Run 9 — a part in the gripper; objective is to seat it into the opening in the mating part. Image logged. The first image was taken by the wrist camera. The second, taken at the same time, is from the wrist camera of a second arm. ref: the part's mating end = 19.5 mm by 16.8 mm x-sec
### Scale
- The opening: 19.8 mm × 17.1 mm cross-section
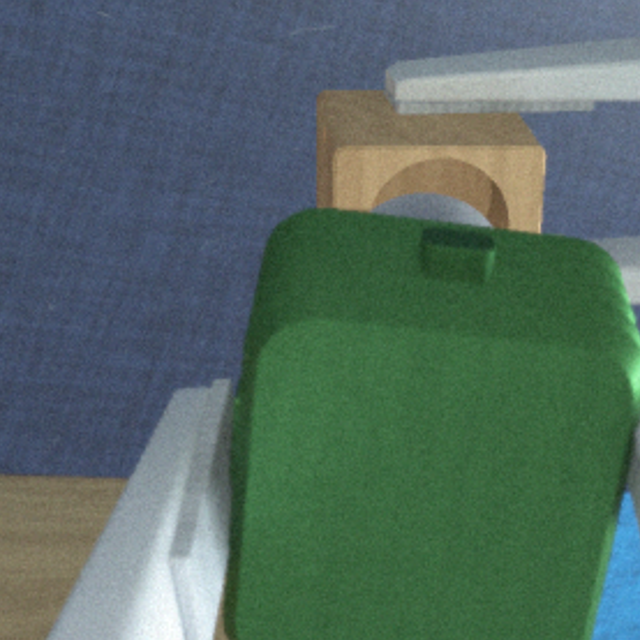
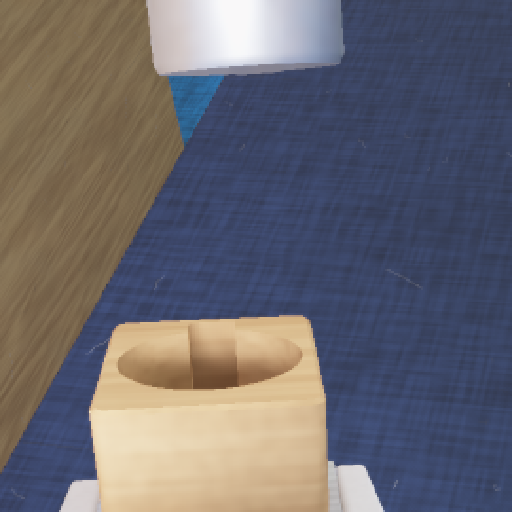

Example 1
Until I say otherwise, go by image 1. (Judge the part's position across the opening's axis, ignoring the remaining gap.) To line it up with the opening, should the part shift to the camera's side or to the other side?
the other side

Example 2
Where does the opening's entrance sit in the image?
(439, 226)

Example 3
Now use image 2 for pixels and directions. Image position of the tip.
(249, 69)

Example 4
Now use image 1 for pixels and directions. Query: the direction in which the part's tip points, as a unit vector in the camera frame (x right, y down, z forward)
[-0.06, -0.48, 0.88]

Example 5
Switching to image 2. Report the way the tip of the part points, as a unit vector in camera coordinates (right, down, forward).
[0.06, 0.96, 0.29]

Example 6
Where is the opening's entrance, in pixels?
(209, 357)

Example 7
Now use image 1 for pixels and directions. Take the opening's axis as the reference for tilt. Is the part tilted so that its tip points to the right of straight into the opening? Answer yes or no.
yes

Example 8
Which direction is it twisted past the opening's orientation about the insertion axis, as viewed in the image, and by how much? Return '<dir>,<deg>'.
clockwise,5

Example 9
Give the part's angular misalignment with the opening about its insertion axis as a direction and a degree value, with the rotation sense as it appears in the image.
clockwise 5 deg

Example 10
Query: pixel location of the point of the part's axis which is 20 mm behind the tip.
(425, 356)

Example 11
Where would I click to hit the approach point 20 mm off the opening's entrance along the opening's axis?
(467, 293)

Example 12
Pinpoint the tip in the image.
(424, 266)

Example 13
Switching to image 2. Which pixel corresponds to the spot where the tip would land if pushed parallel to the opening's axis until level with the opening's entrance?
(264, 336)

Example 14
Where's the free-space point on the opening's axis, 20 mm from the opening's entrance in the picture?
(193, 135)

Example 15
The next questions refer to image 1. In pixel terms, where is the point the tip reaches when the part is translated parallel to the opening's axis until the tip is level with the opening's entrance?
(393, 186)
